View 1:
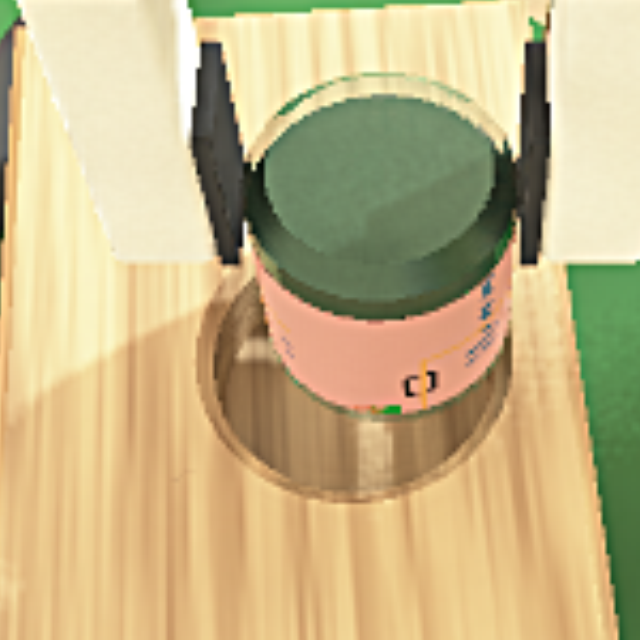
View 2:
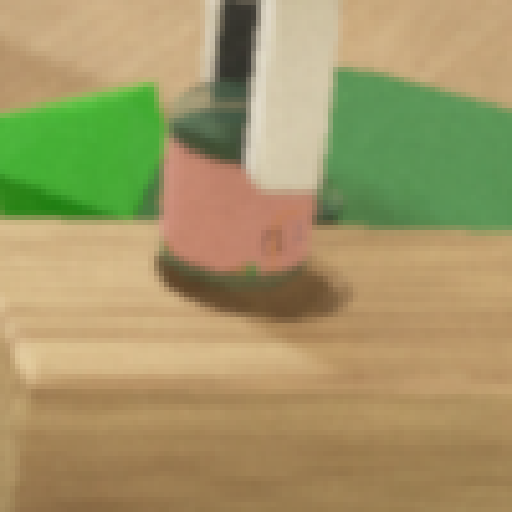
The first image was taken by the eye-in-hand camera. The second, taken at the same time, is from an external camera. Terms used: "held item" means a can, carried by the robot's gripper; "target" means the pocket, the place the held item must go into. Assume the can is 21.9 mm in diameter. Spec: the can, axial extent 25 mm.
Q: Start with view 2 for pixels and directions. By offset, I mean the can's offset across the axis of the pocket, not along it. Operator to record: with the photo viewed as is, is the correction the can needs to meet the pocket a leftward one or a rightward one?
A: Rightward
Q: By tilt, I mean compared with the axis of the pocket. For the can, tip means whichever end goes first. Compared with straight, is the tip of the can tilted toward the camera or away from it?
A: The tip is tilted 3° away from the camera.
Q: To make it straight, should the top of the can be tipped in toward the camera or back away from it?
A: It should be tipped 3 degrees back away from the camera.
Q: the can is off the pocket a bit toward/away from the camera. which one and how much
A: away, 2.5 mm
